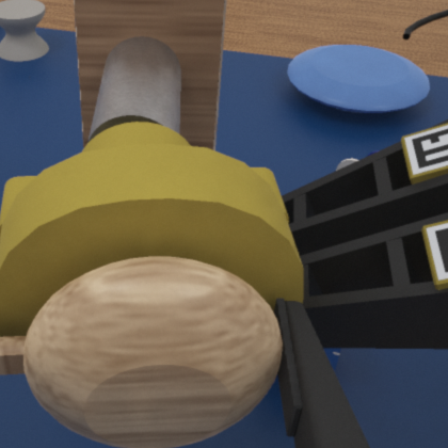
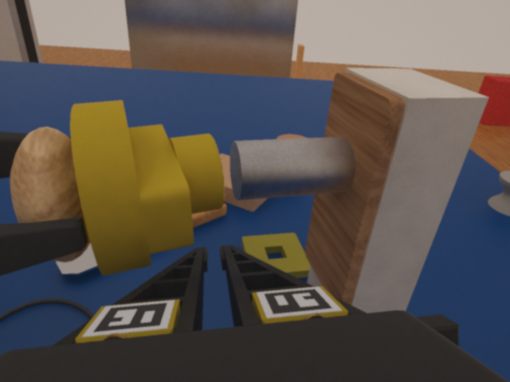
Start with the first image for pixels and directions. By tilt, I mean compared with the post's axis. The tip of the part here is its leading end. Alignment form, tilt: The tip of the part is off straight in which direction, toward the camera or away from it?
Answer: The tip is off straight by 2° toward the camera.

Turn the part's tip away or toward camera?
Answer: away

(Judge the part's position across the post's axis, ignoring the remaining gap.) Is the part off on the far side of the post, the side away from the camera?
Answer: No

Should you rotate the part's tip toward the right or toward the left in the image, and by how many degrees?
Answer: Toward the right, 7°

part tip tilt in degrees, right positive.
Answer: -7

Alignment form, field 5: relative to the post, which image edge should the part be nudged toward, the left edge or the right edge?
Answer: Left edge

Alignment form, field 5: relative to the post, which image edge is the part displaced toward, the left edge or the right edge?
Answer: Right edge

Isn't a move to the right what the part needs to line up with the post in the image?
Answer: No
